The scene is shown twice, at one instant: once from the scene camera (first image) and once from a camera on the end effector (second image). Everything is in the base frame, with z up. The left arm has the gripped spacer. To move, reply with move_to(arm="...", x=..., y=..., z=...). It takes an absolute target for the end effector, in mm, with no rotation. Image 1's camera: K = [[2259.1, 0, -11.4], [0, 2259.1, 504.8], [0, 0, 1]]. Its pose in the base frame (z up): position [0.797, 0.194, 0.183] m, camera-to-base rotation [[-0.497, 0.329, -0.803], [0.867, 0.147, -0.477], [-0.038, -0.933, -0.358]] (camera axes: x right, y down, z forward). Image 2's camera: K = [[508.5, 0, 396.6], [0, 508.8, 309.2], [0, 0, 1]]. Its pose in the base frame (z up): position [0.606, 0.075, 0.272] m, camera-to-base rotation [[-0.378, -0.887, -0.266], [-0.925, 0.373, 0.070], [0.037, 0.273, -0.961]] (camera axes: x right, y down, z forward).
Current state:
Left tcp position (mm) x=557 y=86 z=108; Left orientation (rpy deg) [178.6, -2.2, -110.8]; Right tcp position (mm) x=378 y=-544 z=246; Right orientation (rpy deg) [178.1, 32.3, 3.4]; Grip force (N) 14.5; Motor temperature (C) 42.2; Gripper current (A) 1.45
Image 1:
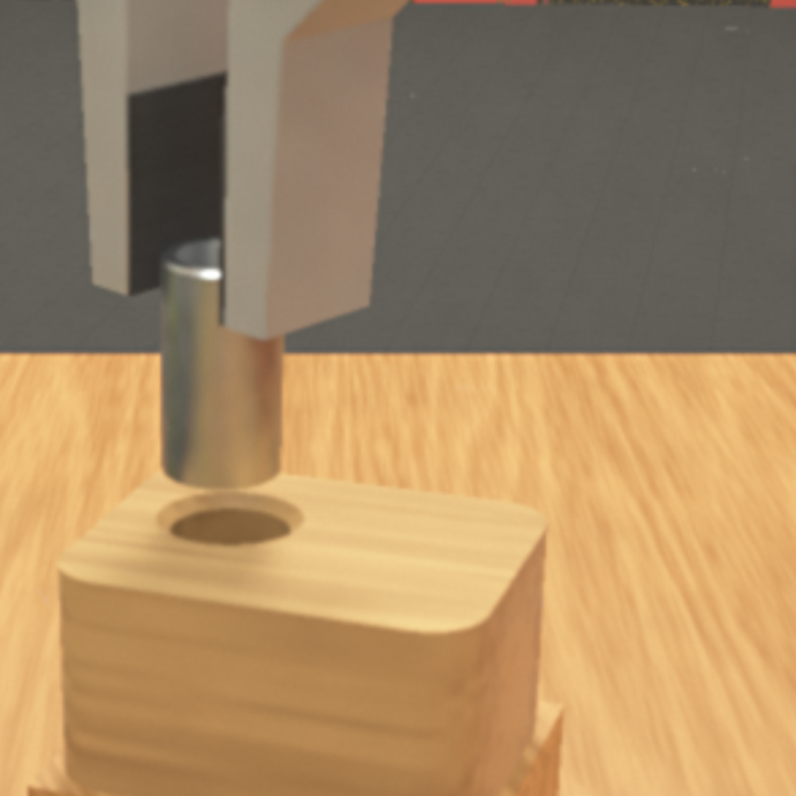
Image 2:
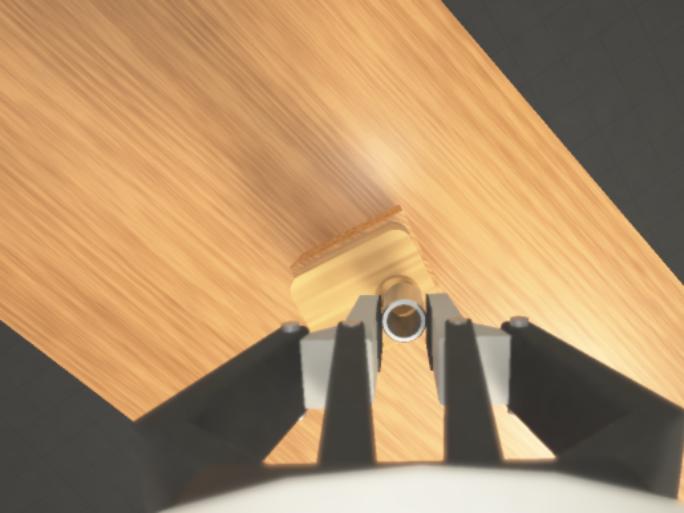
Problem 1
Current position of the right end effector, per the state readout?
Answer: x=378 y=-544 z=246

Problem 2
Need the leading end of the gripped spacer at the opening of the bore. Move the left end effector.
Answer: move_to(arm="left", x=558, y=88, z=102)
